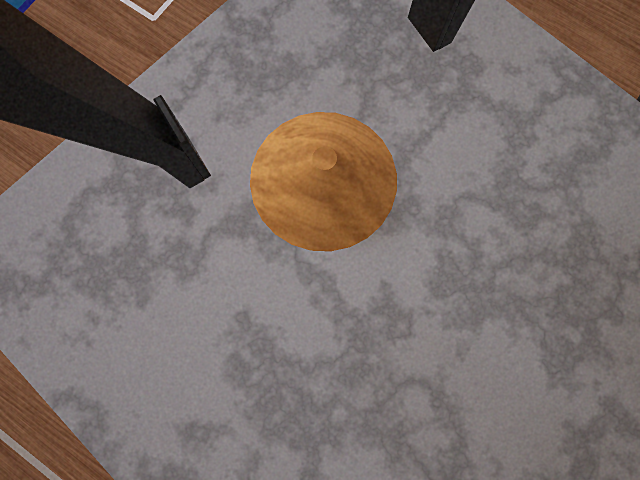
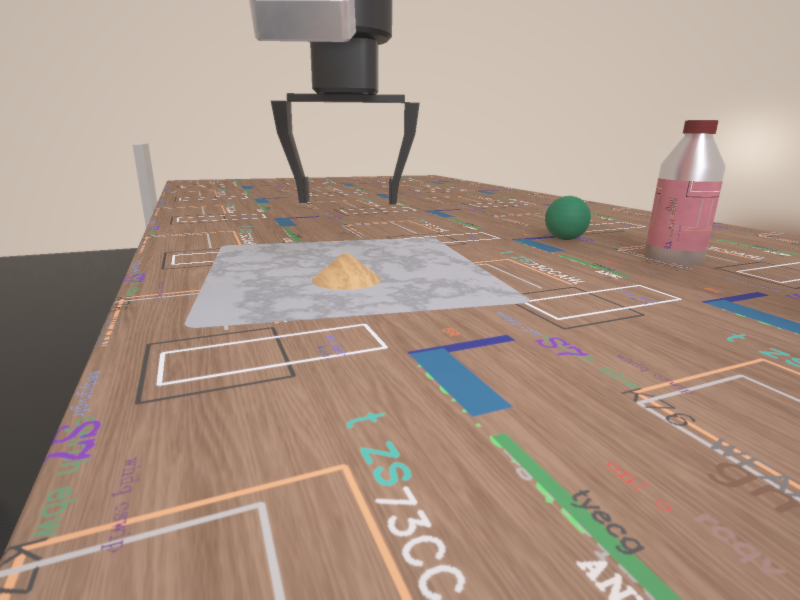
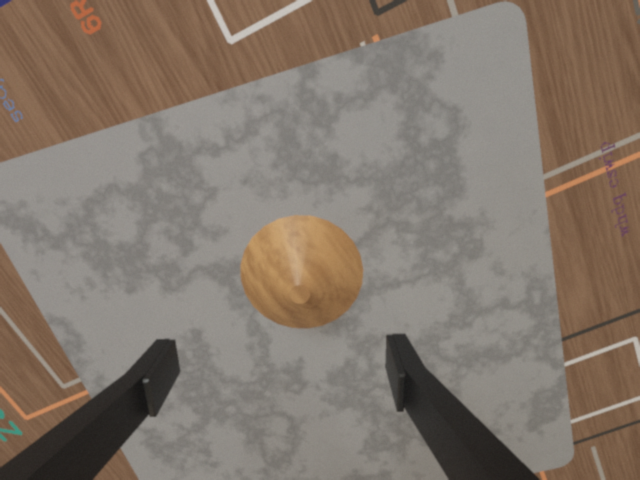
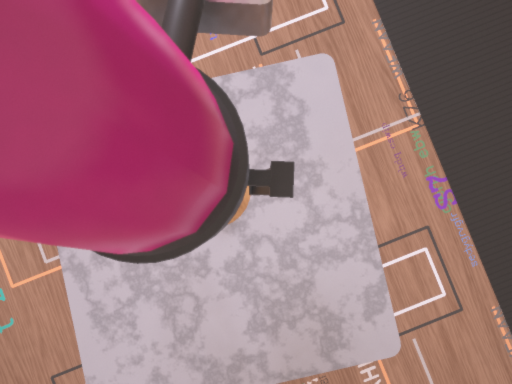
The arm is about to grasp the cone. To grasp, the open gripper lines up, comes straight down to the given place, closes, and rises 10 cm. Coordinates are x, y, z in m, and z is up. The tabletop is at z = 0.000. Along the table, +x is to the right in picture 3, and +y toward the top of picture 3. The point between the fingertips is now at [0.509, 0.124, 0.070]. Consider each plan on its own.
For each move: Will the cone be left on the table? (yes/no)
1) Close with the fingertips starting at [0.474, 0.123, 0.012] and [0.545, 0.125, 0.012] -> yes
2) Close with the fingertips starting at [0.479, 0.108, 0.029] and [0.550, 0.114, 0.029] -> yes
